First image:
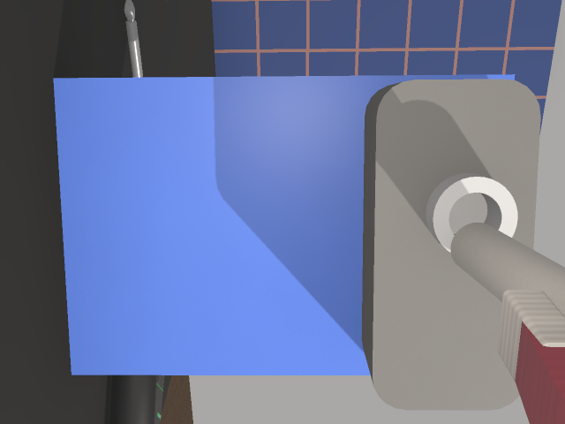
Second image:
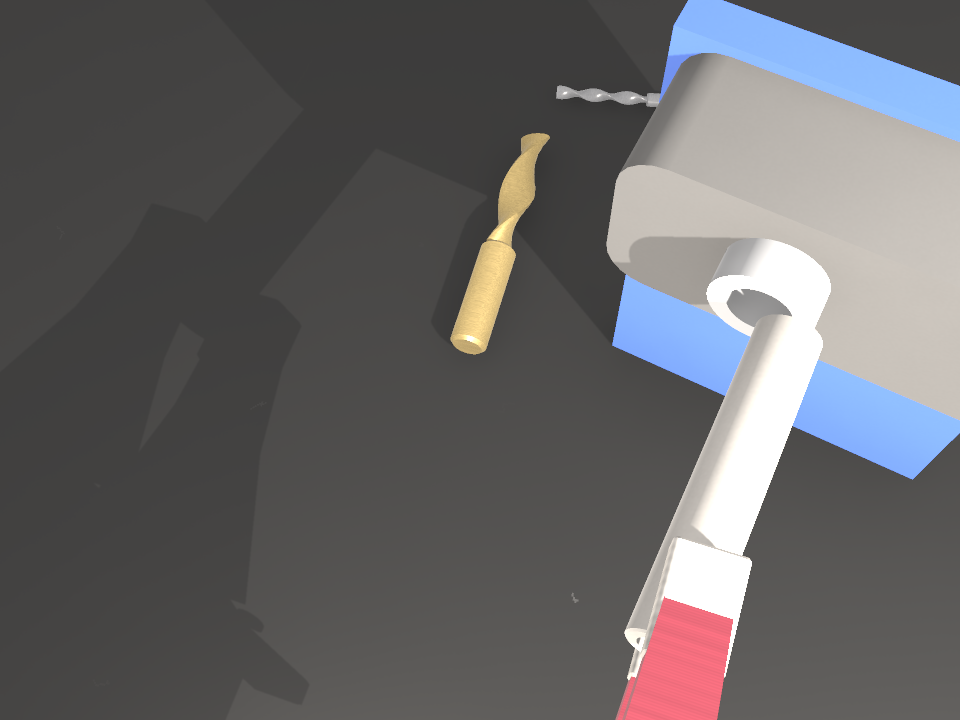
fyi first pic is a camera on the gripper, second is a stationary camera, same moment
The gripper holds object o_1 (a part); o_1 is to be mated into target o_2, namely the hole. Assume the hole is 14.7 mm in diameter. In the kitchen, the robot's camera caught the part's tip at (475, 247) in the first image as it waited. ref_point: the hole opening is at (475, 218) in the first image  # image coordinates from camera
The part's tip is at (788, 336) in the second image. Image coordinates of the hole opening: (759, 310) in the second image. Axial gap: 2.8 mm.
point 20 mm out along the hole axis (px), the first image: (497, 231)
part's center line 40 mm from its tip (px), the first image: (539, 291)
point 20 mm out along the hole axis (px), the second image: (723, 387)
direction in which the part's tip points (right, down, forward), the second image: [0.44, -0.78, 0.44]
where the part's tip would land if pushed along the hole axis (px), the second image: (793, 325)
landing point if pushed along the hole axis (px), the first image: (473, 245)
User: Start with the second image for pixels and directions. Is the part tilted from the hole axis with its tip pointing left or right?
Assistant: left
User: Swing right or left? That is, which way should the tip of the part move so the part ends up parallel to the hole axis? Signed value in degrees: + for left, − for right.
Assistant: -1.7
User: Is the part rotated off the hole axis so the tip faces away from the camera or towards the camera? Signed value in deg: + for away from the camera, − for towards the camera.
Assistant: 4.3
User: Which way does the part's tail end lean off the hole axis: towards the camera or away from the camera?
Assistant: towards
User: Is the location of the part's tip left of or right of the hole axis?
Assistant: right
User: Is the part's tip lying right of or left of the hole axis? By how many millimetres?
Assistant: right, 7.7 mm
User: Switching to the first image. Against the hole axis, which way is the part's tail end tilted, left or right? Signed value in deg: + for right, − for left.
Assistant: 4.3
